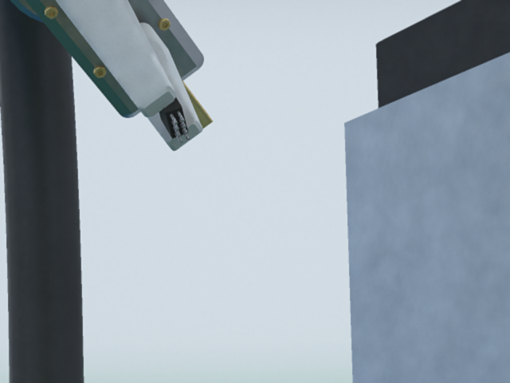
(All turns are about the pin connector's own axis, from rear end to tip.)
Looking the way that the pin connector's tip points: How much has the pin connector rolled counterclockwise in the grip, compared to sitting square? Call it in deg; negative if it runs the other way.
20
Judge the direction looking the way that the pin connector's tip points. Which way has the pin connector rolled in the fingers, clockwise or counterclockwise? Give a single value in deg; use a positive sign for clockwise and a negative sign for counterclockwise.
-20
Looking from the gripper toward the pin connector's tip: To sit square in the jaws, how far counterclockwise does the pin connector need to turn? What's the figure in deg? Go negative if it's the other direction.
-20
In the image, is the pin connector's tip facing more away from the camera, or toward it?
toward
